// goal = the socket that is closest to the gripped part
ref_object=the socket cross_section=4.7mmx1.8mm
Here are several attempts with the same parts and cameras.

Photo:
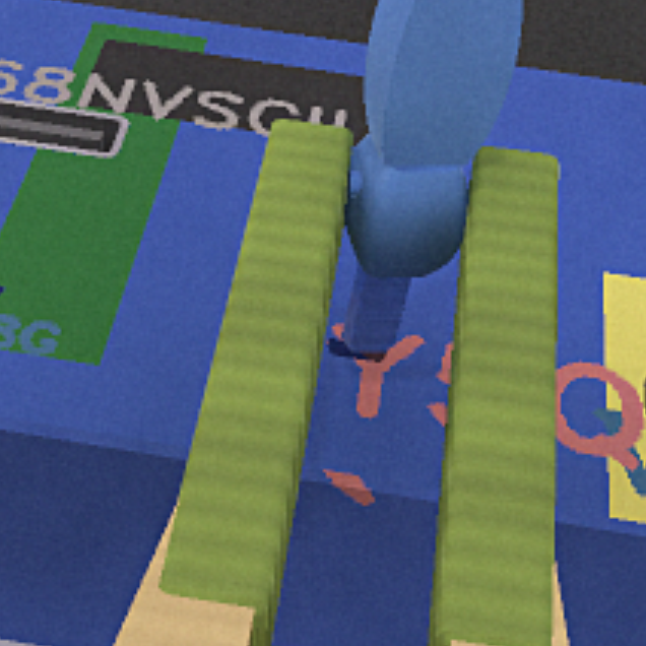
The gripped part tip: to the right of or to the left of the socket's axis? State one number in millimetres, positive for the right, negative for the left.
1
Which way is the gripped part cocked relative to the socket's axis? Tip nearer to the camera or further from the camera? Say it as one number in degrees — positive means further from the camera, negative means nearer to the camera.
1
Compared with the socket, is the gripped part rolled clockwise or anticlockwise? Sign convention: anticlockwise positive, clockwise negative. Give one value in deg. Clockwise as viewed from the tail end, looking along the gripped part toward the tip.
20
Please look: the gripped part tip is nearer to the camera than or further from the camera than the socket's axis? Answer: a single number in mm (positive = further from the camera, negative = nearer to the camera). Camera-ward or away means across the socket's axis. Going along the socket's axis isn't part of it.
-1
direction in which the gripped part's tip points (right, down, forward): [-0.14, 0.82, 0.56]

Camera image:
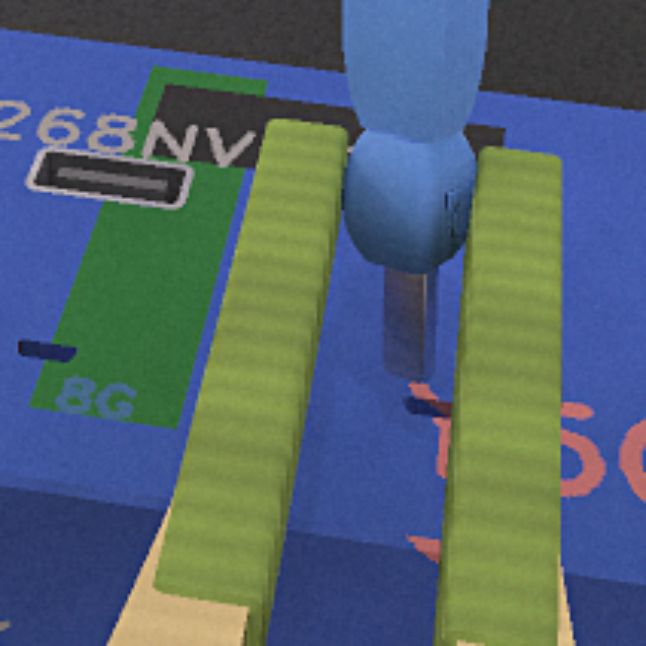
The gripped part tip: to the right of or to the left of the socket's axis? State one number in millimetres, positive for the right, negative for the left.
-2
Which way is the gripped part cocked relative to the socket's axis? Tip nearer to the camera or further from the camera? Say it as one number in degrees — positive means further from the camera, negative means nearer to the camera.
-16
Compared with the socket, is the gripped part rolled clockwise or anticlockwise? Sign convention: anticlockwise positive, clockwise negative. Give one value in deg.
-30
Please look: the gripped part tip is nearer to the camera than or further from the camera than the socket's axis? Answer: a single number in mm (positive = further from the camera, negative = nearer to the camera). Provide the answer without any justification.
-3
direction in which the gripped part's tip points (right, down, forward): [0.00, 0.96, 0.28]

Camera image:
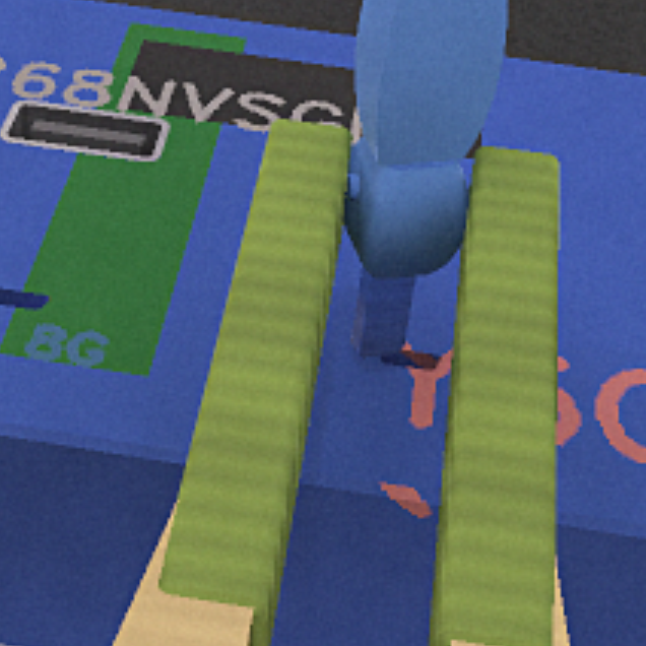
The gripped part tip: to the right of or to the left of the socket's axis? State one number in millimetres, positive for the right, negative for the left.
-2
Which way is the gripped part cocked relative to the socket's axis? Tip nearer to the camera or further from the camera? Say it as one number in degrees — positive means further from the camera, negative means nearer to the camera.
0
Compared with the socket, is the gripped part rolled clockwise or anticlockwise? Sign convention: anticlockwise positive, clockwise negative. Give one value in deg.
23
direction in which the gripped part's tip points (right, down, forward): [-0.09, 0.84, 0.54]

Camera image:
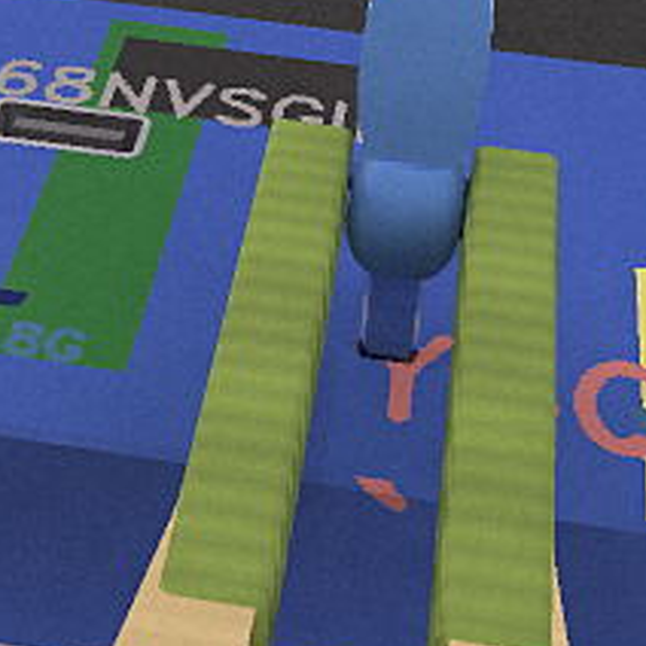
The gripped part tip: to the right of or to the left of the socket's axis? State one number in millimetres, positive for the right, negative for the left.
0
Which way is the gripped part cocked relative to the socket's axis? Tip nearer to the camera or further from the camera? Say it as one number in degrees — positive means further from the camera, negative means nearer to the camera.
0
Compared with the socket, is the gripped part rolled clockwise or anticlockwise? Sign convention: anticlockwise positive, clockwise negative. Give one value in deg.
0
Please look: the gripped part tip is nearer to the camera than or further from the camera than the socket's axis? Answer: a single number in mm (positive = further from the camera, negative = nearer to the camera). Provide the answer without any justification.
0
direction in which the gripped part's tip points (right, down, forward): [-0.05, 0.83, 0.55]

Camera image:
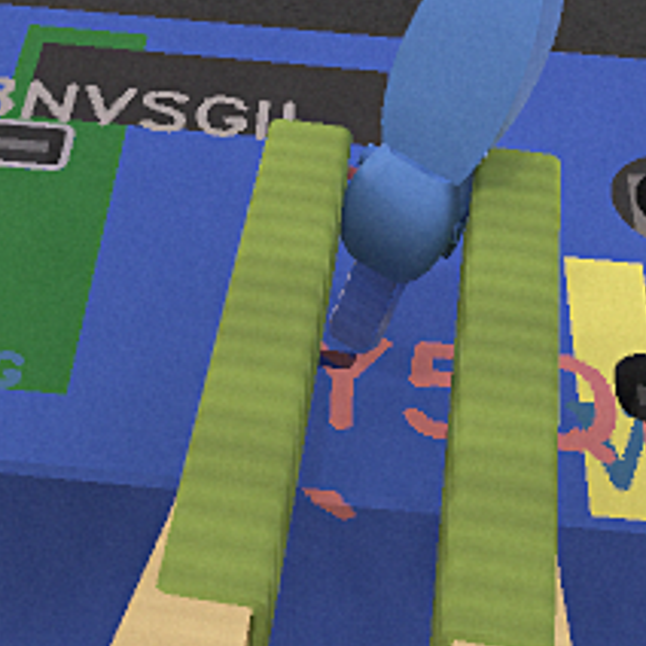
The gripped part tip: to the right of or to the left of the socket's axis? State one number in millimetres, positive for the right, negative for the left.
2
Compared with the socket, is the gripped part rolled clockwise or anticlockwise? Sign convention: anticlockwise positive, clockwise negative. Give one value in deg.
-26
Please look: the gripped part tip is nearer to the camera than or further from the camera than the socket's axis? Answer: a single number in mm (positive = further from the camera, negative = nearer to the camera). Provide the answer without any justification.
0
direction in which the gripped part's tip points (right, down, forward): [-0.27, 0.78, 0.56]

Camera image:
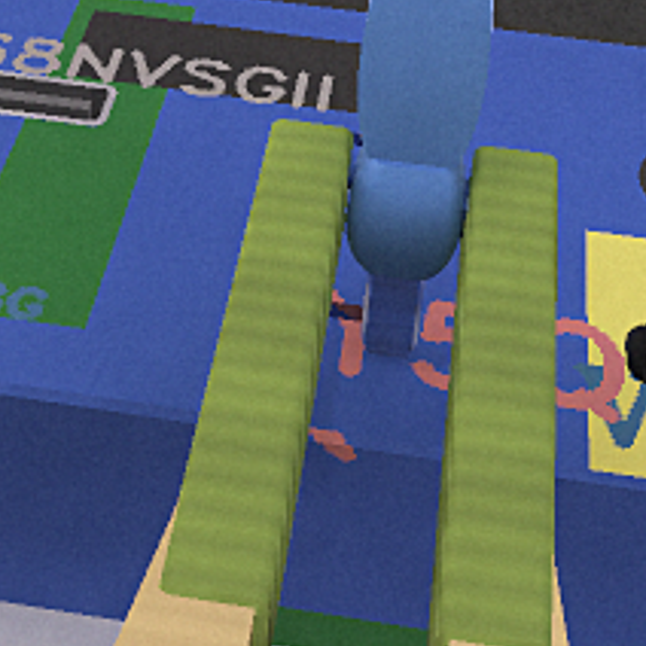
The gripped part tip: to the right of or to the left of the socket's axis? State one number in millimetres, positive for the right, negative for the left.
4
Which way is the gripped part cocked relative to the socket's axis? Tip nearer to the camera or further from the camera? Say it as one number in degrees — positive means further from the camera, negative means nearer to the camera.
0
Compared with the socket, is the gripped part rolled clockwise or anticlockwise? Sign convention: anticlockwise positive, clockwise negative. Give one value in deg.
0
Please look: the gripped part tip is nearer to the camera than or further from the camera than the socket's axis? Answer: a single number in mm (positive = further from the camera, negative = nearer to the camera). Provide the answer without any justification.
-4
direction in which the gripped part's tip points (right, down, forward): [-0.05, 0.83, 0.55]

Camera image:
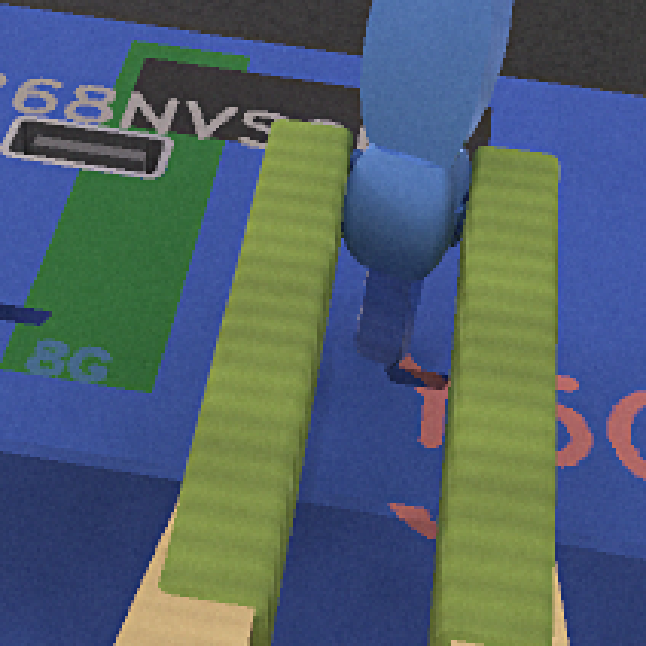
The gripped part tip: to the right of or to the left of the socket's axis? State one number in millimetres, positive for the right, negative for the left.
-3
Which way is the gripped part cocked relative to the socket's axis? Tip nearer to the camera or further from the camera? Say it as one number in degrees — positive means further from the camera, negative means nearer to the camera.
-2
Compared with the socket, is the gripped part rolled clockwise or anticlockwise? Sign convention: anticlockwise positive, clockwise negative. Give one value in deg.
-16
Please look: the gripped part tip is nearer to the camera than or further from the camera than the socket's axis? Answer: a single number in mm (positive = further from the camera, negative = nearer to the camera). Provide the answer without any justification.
1
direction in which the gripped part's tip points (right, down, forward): [-0.11, 0.86, 0.49]

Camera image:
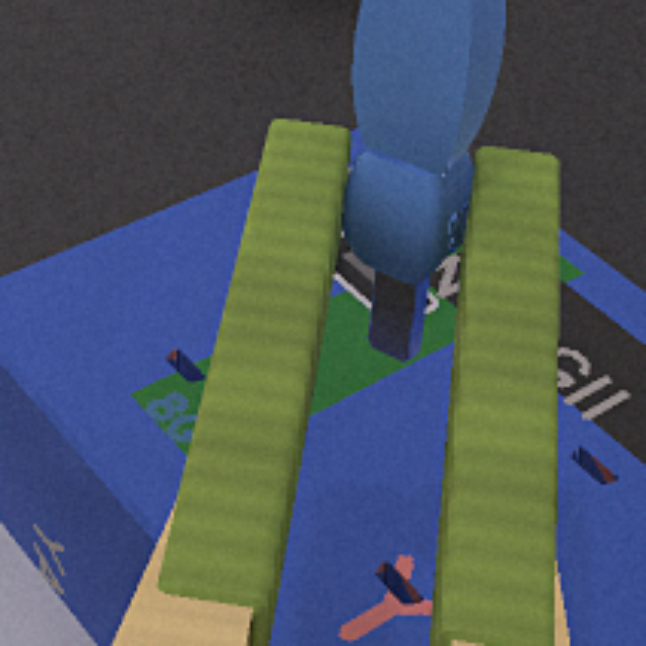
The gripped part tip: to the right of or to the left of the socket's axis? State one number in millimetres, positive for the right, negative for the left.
-3
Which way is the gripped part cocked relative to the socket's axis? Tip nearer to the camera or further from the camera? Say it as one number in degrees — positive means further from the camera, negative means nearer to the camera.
0
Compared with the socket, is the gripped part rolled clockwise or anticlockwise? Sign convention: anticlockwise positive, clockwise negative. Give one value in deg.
20
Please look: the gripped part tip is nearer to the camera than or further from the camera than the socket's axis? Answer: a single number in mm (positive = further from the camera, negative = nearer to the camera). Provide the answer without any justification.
2
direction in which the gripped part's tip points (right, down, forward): [-0.05, 0.83, 0.55]
